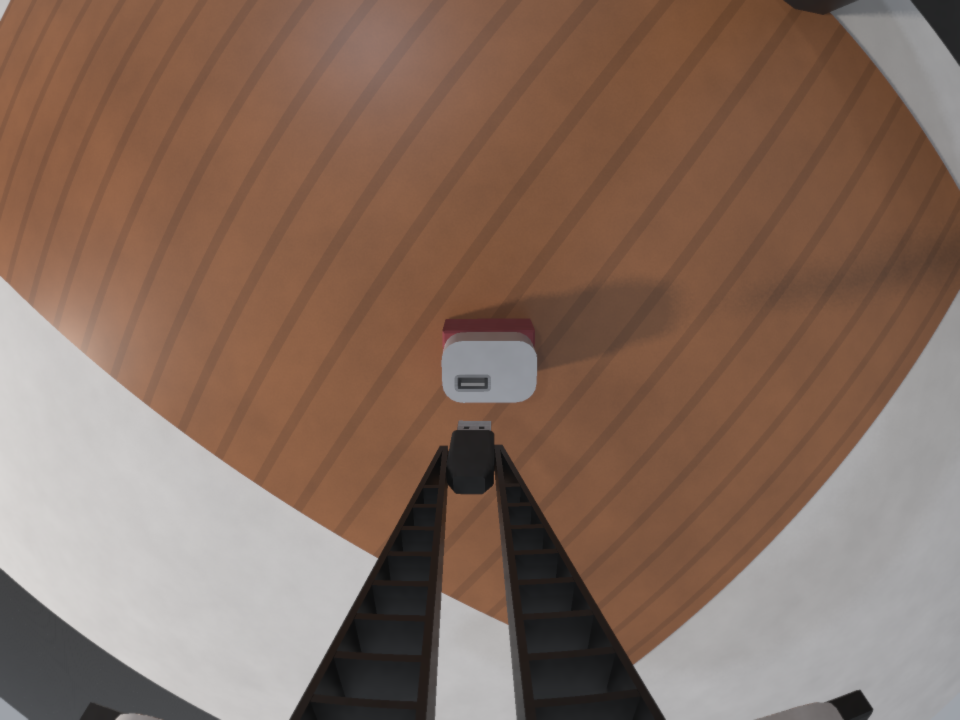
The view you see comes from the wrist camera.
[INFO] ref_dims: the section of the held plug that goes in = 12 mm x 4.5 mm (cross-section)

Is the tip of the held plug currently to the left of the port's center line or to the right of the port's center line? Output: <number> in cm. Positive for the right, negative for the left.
0.1

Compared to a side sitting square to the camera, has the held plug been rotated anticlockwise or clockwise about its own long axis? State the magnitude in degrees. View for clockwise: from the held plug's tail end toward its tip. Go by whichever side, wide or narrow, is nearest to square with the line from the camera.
Anticlockwise, 5°

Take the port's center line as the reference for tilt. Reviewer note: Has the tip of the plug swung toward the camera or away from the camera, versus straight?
The tip has swung 2° toward the camera.

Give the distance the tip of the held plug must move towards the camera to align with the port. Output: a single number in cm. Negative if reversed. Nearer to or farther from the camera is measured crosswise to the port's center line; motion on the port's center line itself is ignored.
0.6

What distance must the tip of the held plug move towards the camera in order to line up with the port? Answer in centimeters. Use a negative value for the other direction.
0.6
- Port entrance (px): (472, 383)
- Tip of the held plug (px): (474, 426)
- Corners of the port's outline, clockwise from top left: (457, 377), (488, 377), (488, 388), (457, 389)
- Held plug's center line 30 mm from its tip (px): (470, 469)
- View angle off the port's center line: 20°
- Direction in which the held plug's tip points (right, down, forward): [0.04, -0.34, 0.94]
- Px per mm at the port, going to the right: 2.4
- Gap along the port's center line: 2.9 cm
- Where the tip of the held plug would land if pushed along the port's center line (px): (475, 395)
